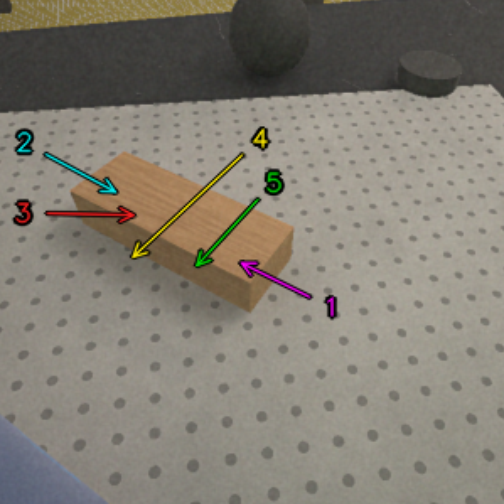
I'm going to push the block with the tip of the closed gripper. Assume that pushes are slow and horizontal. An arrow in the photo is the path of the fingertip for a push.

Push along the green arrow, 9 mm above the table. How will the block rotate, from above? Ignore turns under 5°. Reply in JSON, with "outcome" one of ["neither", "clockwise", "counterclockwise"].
{"outcome": "clockwise"}
